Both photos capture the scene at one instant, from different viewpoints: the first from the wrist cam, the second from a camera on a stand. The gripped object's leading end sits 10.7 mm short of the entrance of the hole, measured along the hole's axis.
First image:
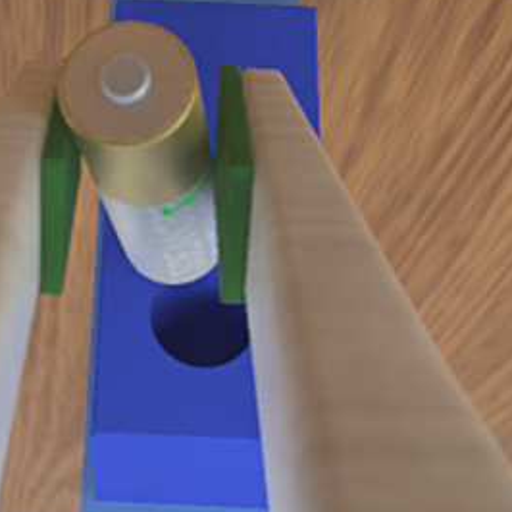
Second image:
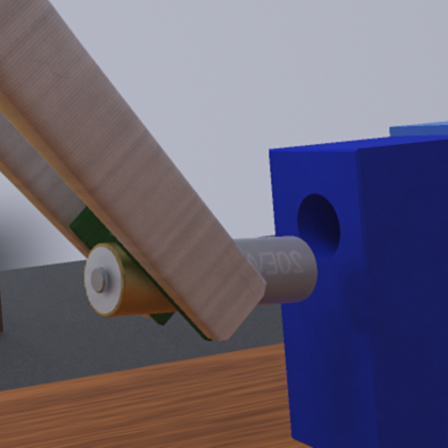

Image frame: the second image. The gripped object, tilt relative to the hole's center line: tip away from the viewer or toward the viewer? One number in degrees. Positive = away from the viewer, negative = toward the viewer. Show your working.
If it were straight, the gripped object would be seen about 55° from end-on
It's seen about 46° from end-on
Its tail end leans 55 - 46 = 9° toward the viewer, so its tip points away from the viewer
Answer: +9
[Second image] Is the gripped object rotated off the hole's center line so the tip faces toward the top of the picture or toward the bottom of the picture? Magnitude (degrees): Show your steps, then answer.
Tip at [294, 268]
50 mm back along its center line: [102, 279]
If it were straight, that would be at [86, 301]
The difference has a component of 19.5 px toward the top of the picture
At about 5.15 px/mm, that's 19.5 / 5.15 = 3.8 mm
Its tail end leans asin(3.8 / 50) = 4° that way, so its tip points toward the bottom of the picture
Answer: Down, 4°
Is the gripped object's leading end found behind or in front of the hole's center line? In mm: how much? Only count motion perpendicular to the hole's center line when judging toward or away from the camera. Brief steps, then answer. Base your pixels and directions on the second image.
The second image: tip at [294, 268], hole at [318, 226]
The first image: tip at [175, 233], hole at [203, 316]
Let g be the gap along the axis, d the offset away from the second image's camera, and s the offset downward in the second image
s ≈ 8.4 mm
In the second image it looks 6.5 mm out along the axis: 0.8 g + 0.6 d - 0.01 s = 6.5
In the first image it looks -5.7 mm across the axis (right is positive): 0.95 d - 0.31 s = -5.7
Solving: g = 10.7 mm, d = -3.3 mm
Answer: In front, 3.3 mm
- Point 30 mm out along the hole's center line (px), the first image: [217, 230]
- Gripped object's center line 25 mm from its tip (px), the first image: [154, 169]
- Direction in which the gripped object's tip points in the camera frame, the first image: [0.13, 0.38, 0.92]
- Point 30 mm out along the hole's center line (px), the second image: [203, 242]
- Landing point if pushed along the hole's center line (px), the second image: [334, 262]
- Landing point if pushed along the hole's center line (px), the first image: [172, 263]
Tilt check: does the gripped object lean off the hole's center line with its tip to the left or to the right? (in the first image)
Right
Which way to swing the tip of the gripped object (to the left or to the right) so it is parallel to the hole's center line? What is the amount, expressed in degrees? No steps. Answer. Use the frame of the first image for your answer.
Left, 7°
